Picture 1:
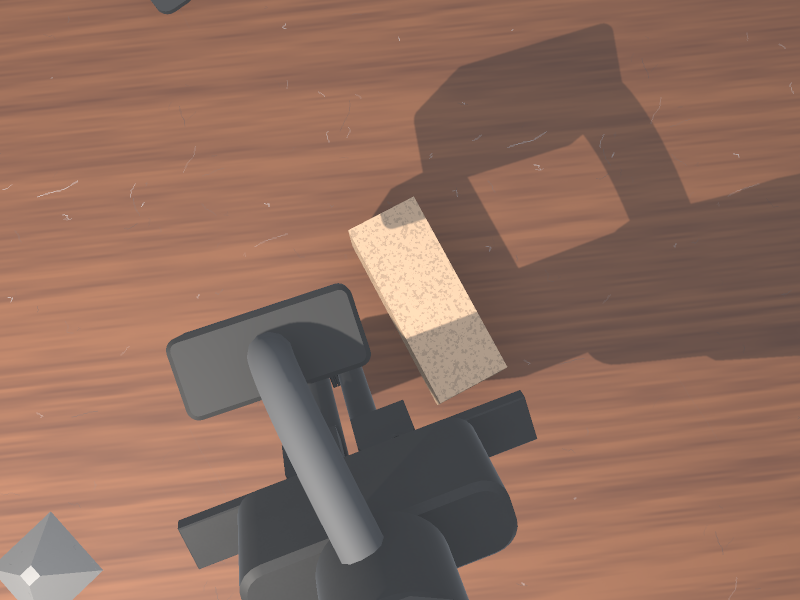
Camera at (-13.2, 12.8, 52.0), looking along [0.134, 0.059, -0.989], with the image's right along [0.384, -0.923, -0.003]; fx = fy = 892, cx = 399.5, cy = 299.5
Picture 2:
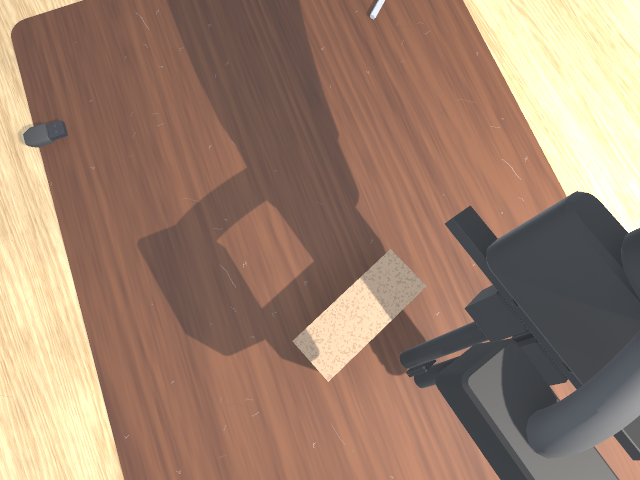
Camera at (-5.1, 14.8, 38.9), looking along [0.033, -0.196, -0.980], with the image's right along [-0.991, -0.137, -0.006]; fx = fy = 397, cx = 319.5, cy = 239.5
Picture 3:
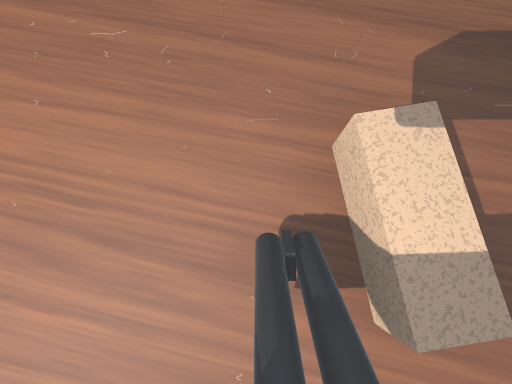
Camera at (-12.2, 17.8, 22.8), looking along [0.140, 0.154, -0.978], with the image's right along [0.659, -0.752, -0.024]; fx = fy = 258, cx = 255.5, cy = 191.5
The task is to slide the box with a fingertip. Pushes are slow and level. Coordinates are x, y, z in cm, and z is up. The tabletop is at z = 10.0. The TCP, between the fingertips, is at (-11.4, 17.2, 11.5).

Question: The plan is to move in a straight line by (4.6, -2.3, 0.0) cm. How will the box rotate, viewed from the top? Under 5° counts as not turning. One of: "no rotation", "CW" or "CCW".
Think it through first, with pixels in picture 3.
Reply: The push goes from (285, 242) to (392, 196).
In picture 3, it goes mostly right.
The center of mass is at (403, 219).
The push's line passes above the center of mass.
Pushing right, above the center of mass, turns it clockwise.
Answer: CW

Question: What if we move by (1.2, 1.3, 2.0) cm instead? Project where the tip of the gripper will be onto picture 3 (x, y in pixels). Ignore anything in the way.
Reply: (285, 193)
